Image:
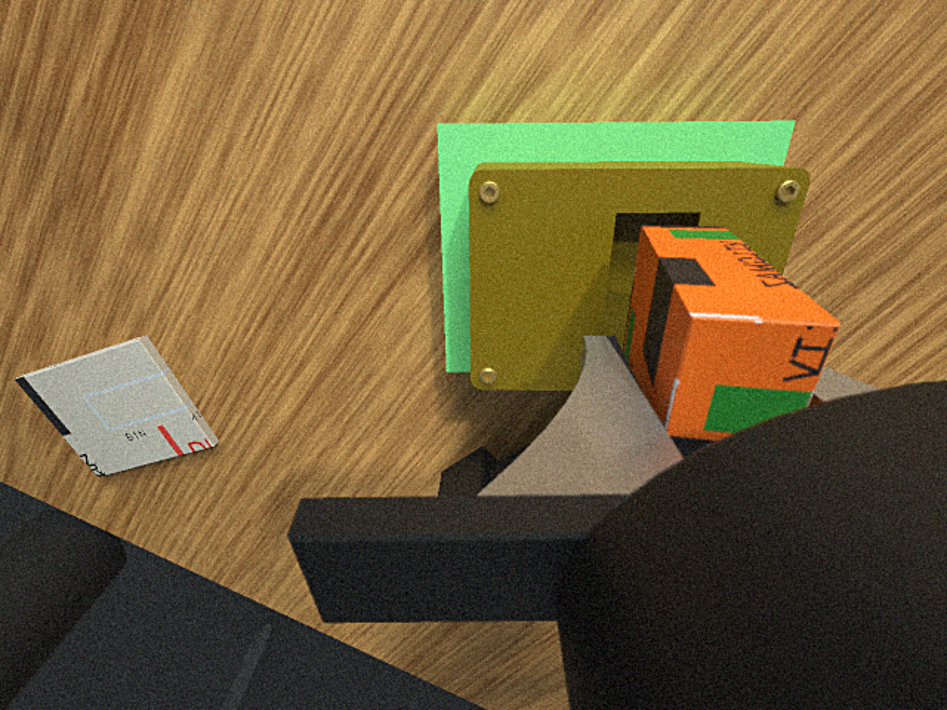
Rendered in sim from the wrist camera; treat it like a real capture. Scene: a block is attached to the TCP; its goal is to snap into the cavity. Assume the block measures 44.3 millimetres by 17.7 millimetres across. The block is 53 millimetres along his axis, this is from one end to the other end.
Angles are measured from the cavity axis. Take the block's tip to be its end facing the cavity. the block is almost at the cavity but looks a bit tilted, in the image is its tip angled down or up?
its tip is angled up.

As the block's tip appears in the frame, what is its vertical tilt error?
Tip tilted up

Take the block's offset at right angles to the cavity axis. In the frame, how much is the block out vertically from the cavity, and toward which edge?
2.0 mm, toward the top edge

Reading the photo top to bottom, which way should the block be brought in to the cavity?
Toward the bottom

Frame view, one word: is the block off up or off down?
up

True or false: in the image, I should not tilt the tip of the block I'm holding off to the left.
False
